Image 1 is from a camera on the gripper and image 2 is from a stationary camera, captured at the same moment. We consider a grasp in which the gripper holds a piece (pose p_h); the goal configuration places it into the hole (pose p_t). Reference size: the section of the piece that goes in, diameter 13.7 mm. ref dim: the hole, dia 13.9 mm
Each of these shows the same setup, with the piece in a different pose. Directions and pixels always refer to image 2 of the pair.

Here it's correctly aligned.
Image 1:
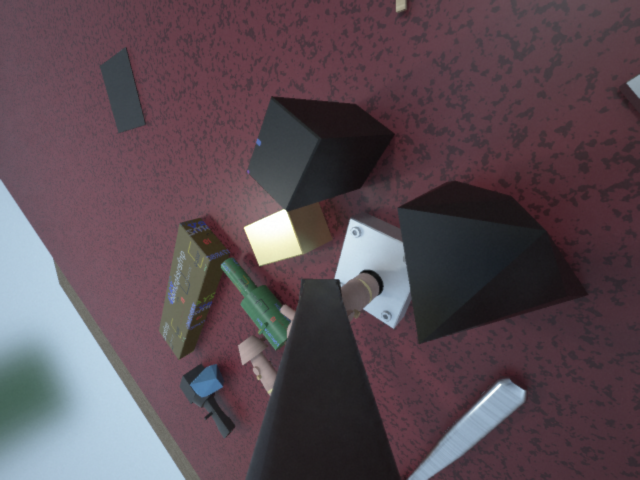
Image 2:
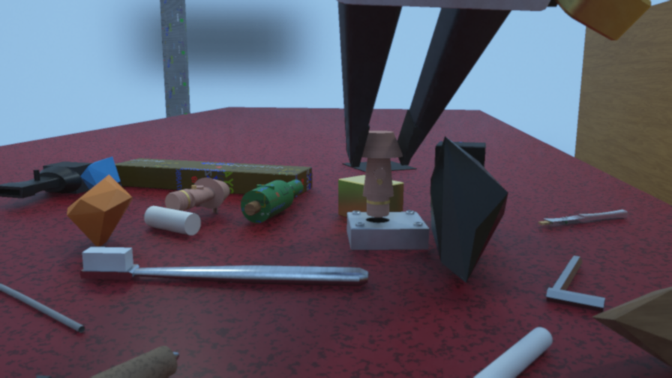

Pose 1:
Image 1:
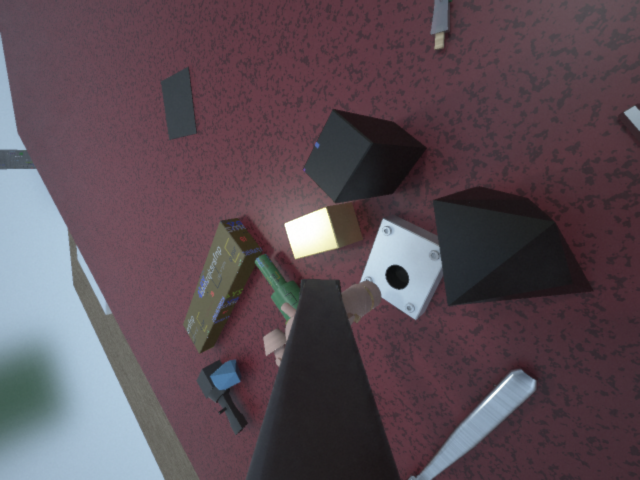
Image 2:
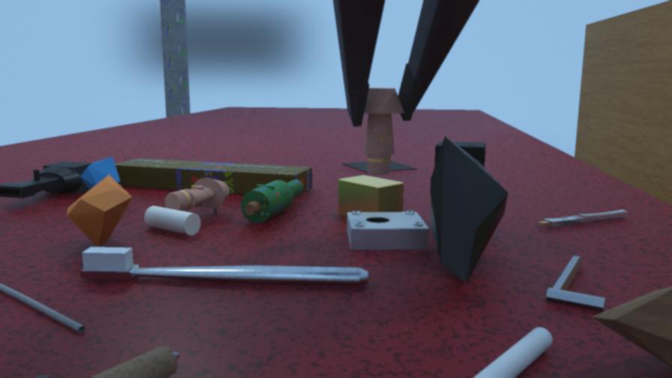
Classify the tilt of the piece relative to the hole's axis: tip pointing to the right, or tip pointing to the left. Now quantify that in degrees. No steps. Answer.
0°
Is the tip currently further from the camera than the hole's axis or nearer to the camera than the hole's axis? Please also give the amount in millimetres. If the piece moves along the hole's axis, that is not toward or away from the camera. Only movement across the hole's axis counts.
0.0 mm
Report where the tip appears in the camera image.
(378, 173)
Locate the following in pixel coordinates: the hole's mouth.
(377, 219)
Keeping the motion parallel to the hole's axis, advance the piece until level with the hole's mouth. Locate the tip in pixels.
(377, 219)

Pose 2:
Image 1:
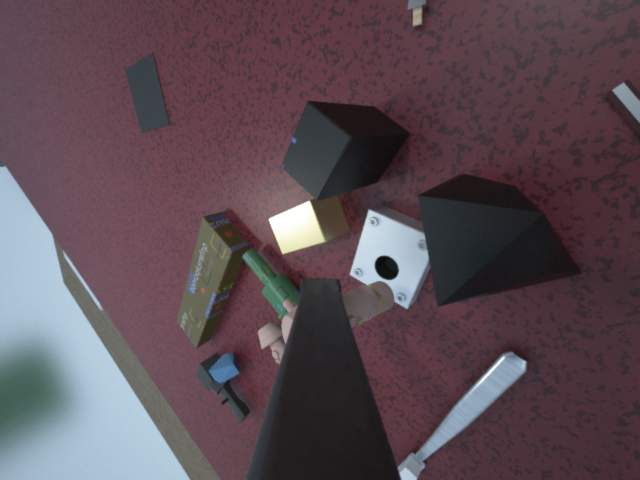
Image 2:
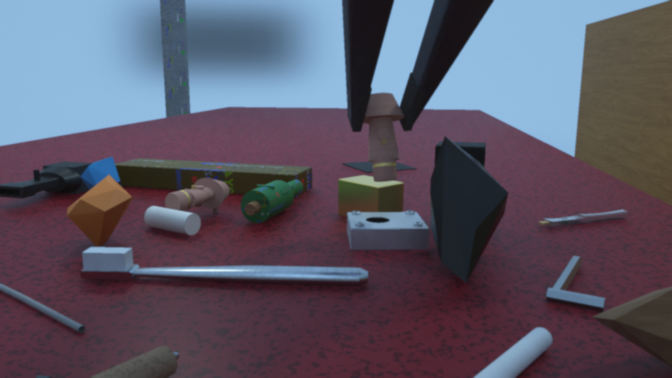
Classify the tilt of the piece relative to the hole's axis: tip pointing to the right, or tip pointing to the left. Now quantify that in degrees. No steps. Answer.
right, 6°
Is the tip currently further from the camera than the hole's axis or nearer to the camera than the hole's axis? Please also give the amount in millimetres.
nearer, 10.8 mm
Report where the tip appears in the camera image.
(385, 180)
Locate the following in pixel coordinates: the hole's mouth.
(377, 219)
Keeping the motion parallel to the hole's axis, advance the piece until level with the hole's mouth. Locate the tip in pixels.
(384, 224)
